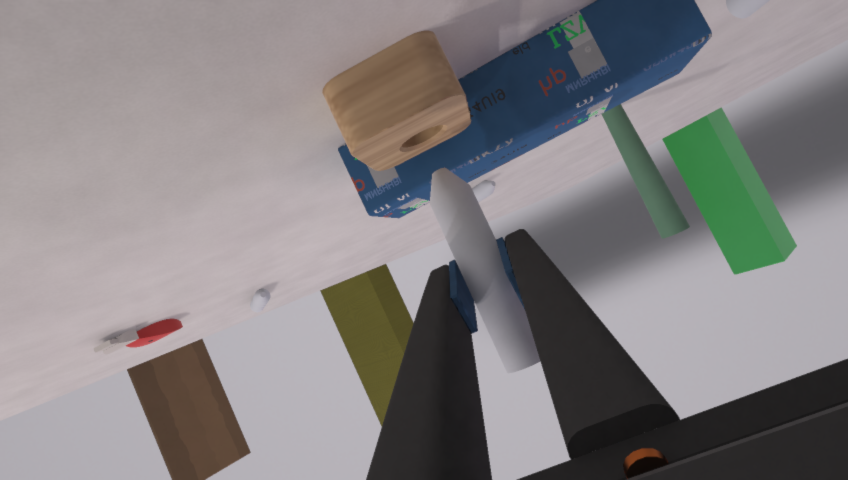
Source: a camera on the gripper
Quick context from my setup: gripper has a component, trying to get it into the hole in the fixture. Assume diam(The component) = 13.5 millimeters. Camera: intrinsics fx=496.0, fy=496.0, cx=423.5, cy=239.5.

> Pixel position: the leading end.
(439, 171)

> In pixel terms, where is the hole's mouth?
(423, 138)

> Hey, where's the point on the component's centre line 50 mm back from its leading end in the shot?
(509, 322)

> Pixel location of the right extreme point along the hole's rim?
(444, 128)

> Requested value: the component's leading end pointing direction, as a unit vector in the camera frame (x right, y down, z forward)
[-0.40, -0.90, 0.16]

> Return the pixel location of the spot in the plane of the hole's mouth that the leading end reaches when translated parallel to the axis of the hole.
(424, 140)

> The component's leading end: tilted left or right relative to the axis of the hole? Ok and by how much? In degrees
Right, 1°

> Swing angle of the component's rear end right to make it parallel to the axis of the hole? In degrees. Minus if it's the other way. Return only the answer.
1

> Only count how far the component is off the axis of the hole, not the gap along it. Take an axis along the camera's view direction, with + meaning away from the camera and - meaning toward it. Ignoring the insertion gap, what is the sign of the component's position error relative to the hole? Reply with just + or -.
+

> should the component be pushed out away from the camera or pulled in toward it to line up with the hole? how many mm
pulled in toward the camera, 2.3 mm

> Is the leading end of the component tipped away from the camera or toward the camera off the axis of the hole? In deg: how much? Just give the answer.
Away, 5°

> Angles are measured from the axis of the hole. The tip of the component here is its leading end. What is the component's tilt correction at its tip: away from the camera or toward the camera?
The tip needs 5° toward the camera.

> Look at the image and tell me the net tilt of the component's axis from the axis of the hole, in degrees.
5°
